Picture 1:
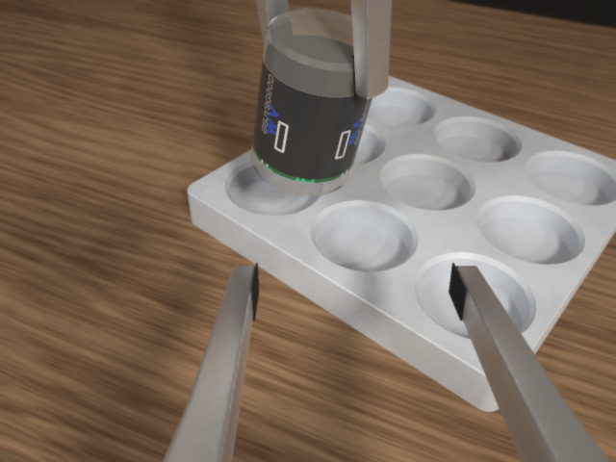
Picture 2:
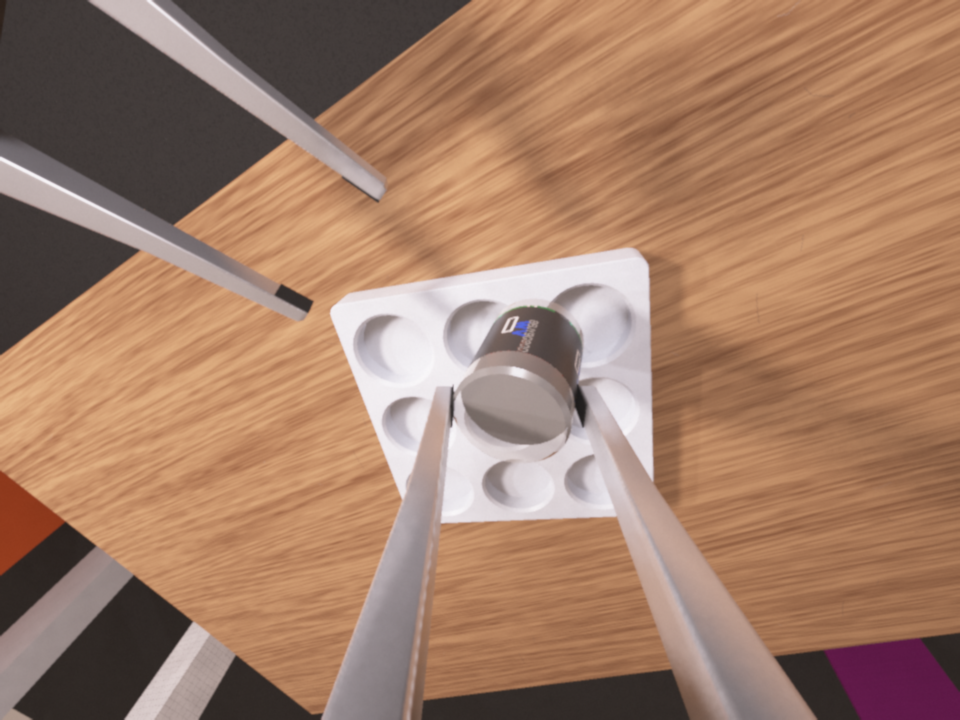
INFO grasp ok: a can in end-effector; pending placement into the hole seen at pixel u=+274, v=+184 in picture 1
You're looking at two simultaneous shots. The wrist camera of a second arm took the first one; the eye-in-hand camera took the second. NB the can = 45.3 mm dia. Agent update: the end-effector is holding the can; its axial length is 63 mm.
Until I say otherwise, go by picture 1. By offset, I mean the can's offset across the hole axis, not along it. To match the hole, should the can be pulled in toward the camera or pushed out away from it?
Pushed out

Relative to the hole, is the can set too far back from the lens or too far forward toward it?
Too far forward toward the lens, 25.1 mm.

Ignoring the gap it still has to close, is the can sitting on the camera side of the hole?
Yes

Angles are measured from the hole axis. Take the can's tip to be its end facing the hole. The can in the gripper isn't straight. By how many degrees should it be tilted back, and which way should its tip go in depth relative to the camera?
5°, tip toward the camera

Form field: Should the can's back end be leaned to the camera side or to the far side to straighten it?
The back end should be leaned 5° to the far side.

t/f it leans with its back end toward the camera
true

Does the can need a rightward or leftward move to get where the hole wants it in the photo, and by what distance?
Leftward, 12.6 mm

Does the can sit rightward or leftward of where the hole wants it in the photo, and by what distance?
Rightward, 12.6 mm

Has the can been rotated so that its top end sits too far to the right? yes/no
yes

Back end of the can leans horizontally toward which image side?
Right

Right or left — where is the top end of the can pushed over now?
It is pushed over to the right.
